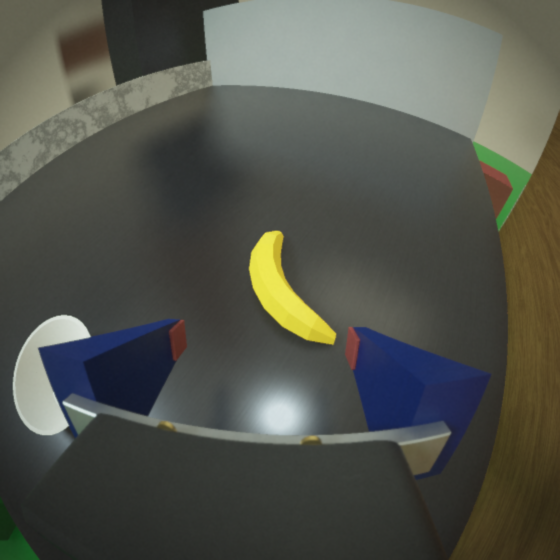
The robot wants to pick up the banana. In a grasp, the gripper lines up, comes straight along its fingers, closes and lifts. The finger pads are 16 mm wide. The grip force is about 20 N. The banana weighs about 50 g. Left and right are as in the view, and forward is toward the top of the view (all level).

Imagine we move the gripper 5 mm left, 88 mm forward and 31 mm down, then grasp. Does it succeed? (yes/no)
no

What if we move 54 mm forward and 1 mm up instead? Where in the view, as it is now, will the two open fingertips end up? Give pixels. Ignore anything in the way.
(202, 256) and (334, 260)

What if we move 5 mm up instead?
(182, 329) and (349, 336)
